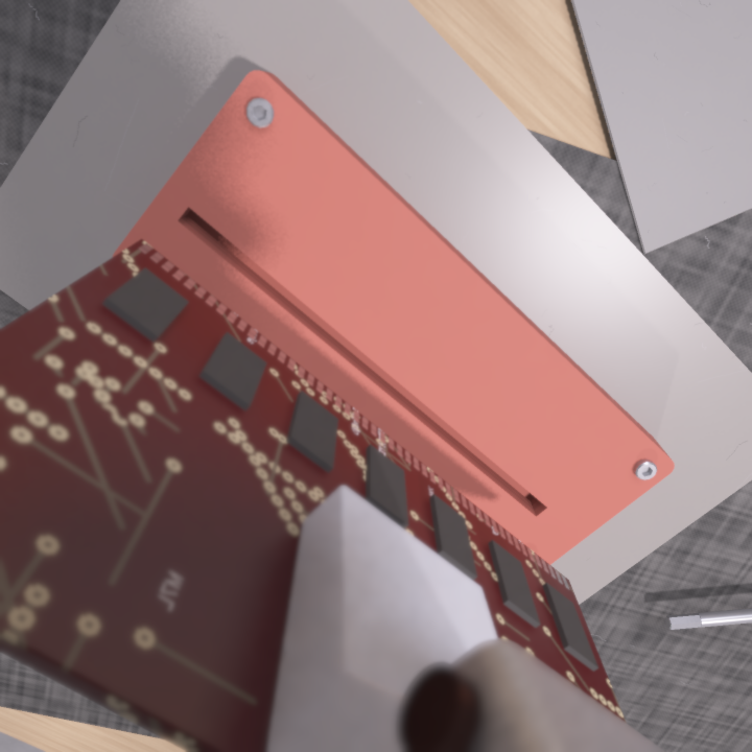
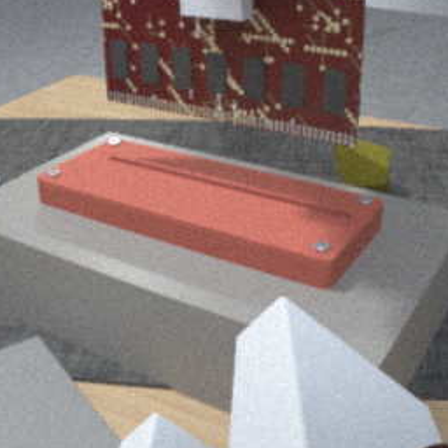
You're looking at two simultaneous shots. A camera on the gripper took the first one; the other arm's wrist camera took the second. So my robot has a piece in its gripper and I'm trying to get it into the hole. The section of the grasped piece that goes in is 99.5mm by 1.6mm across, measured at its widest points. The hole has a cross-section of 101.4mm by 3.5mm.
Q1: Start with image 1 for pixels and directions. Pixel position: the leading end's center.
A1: (380, 434)
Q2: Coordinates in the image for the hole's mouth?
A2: (382, 379)
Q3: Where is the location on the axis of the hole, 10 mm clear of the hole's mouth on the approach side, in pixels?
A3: (382, 401)
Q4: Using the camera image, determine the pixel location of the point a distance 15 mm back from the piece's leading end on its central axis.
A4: (381, 483)
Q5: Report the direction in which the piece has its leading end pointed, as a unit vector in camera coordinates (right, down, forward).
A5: [0.00, -0.42, 0.91]
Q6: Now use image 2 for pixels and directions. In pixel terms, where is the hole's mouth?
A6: (218, 183)
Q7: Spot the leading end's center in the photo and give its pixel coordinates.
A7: (219, 120)
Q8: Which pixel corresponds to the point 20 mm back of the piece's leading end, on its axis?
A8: (218, 63)
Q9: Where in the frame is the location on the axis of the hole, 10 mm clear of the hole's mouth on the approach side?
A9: (218, 157)
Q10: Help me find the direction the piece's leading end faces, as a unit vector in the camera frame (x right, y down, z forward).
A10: [-0.02, 0.89, 0.46]
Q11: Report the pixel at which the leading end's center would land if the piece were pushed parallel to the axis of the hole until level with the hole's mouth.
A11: (220, 184)
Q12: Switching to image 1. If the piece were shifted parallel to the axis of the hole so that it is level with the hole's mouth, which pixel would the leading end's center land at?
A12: (379, 376)
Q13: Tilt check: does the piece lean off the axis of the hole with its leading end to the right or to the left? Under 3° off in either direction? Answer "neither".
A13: neither
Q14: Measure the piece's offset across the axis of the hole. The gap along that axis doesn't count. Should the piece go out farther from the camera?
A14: Yes
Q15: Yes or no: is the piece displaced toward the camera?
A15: Yes
